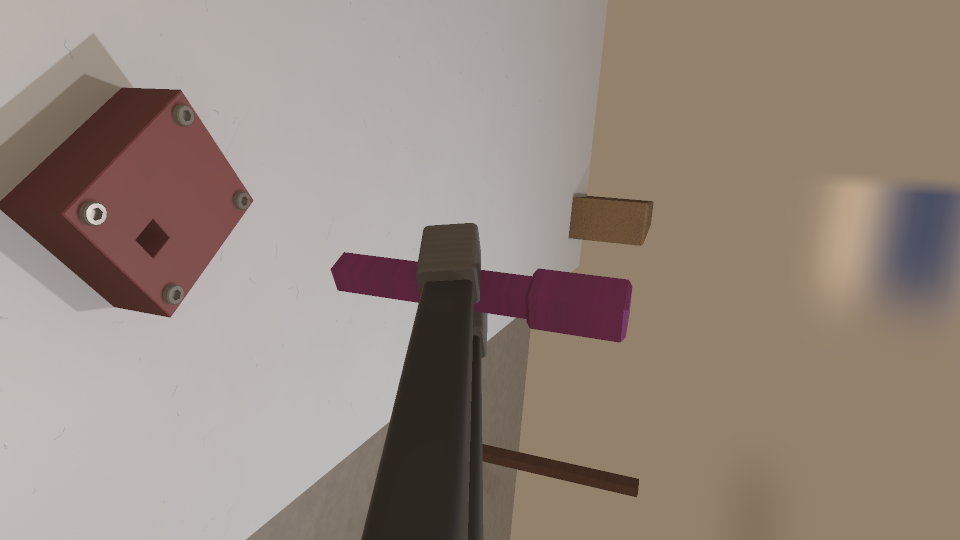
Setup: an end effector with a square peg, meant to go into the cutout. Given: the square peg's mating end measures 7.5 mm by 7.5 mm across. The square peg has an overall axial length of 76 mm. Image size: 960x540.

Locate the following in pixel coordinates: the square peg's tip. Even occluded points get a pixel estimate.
(340, 271)
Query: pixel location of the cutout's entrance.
(153, 238)
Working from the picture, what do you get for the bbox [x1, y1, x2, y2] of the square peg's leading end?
[330, 252, 350, 290]
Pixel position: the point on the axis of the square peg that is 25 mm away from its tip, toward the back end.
(425, 283)
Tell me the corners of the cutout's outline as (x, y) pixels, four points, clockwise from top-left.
(153, 218), (169, 237), (153, 258), (135, 239)
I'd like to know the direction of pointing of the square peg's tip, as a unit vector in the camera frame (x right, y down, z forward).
[-0.95, -0.12, 0.29]
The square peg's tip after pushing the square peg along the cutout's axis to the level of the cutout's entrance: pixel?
(153, 245)
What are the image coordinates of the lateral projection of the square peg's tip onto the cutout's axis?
(341, 264)
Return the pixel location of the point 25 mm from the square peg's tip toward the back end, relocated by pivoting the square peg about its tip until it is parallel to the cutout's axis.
(425, 283)
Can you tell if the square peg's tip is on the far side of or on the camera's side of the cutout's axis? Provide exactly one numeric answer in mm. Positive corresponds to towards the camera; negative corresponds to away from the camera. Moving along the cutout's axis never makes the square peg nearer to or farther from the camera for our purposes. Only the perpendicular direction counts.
0
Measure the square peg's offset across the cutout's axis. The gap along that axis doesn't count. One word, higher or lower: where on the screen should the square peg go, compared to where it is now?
higher
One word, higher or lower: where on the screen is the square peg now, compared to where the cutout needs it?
lower
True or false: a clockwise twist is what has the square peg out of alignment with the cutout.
True
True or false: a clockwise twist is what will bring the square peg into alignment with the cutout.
False
